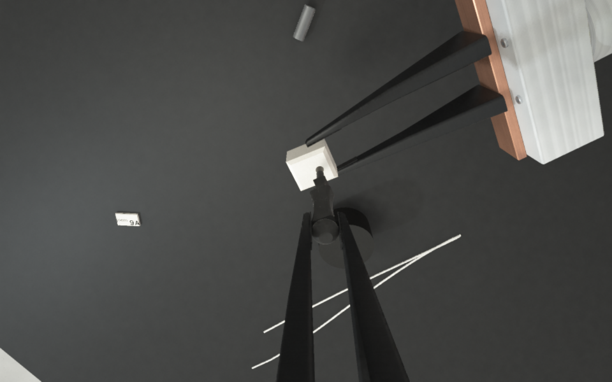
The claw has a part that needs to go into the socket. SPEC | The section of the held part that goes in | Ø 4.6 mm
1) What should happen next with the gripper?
It's lined up and straight, so slide it straight in.
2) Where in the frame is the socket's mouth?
(319, 169)
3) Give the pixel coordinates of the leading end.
(320, 173)
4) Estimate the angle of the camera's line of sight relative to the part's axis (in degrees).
27
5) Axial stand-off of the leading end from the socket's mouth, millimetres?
5.0 mm
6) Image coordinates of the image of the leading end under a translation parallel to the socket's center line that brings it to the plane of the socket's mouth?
(319, 169)
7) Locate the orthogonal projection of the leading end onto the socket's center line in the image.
(320, 173)
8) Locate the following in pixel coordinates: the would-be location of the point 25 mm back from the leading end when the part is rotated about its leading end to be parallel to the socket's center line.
(322, 194)
